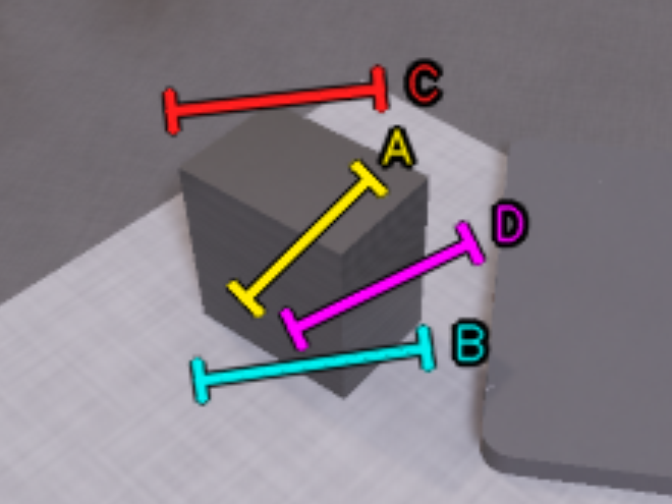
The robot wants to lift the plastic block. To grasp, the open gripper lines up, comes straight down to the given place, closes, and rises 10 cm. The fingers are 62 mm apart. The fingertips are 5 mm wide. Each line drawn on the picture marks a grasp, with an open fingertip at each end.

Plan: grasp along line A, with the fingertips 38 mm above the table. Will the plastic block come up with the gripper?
Yes.
